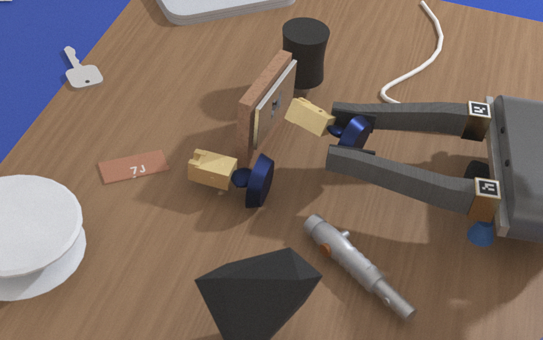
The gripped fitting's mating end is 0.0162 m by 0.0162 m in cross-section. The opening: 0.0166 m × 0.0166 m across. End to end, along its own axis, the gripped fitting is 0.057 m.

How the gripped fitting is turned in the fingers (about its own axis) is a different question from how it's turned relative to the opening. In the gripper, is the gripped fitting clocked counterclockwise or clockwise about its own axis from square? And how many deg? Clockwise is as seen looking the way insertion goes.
29° clockwise
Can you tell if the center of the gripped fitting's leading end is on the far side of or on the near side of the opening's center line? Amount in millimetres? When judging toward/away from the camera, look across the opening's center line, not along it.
Unclear from this view: probably between 12.0 mm to the near side and 0.0 mm. A closer look or another angle would help.
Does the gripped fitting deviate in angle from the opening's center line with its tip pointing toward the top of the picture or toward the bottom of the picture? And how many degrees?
9° up
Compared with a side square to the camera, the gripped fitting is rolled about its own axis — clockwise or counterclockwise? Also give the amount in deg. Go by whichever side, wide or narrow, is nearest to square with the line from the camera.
13° counterclockwise
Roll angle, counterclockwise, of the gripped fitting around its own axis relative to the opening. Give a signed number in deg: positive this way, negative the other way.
-30
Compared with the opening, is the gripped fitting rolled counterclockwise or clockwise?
Clockwise
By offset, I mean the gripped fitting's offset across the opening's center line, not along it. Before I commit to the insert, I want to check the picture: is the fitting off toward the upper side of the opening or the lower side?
It's off toward the upper side in the picture.
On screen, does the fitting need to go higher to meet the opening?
No
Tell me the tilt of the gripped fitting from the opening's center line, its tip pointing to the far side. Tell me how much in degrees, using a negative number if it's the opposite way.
3
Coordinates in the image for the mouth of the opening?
(276, 104)
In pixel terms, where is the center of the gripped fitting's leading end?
(292, 107)
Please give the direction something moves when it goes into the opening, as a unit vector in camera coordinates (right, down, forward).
[-0.91, -0.33, 0.26]
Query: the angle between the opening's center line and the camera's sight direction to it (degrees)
74
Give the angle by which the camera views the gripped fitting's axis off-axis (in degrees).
73
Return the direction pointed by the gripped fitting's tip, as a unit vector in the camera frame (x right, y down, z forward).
[-0.83, -0.47, 0.29]
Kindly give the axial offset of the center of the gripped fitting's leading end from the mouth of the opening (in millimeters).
13.1
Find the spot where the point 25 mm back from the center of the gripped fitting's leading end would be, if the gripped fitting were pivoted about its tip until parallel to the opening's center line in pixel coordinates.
(324, 118)
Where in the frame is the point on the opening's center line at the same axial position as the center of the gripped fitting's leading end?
(292, 110)
